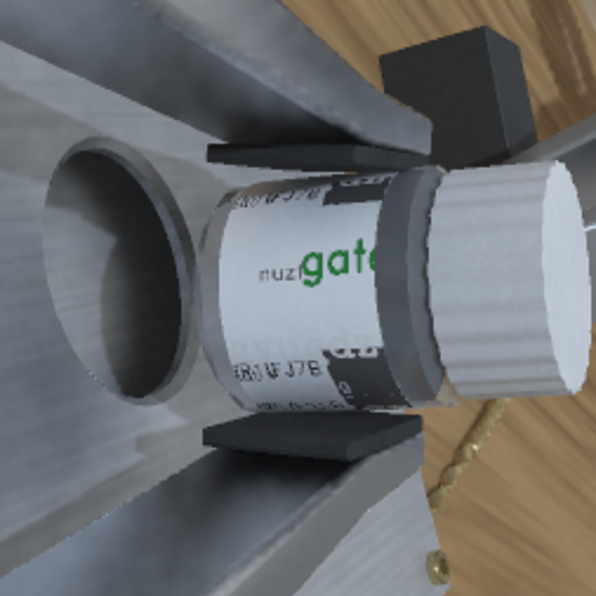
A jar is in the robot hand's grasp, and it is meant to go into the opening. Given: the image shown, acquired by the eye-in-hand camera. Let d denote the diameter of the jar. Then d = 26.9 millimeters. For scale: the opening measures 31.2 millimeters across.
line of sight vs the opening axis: 56°
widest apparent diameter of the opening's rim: 256 px
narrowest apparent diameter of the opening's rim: 139 px
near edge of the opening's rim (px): (54, 285)

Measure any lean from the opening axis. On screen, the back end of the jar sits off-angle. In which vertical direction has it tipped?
Down
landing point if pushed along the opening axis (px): (145, 322)

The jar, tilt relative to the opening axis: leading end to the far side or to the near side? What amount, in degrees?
near side, 3°
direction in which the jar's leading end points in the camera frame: [-0.98, 0.08, 0.17]

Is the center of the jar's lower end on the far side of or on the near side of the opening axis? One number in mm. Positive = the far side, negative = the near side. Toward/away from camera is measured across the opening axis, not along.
+0.8
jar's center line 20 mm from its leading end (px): (398, 289)
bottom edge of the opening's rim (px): (159, 393)
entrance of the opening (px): (128, 269)
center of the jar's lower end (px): (239, 299)
